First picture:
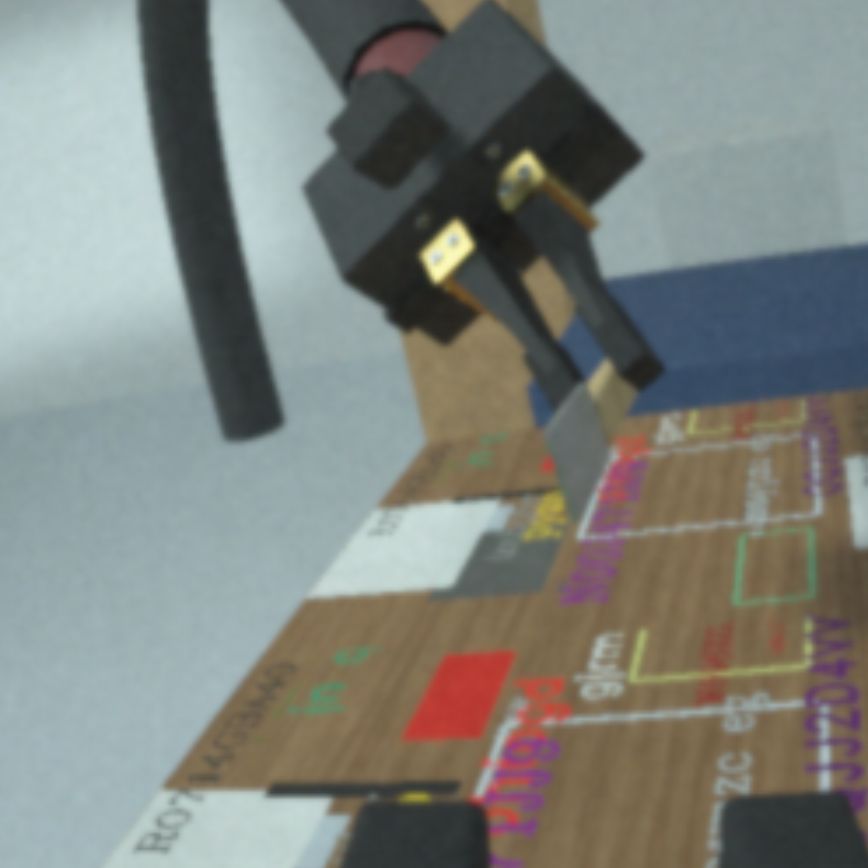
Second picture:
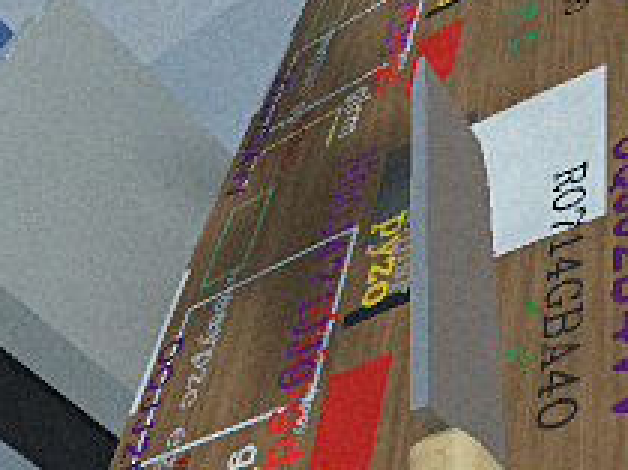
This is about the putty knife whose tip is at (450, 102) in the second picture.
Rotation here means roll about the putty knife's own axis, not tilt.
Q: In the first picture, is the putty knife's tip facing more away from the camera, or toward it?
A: toward
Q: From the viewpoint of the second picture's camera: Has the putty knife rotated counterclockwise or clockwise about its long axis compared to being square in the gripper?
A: counterclockwise
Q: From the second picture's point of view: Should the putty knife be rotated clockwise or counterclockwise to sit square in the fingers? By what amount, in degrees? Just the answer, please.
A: clockwise, 26°
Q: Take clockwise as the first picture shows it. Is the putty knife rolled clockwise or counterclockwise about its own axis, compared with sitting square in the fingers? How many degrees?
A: clockwise, 26°
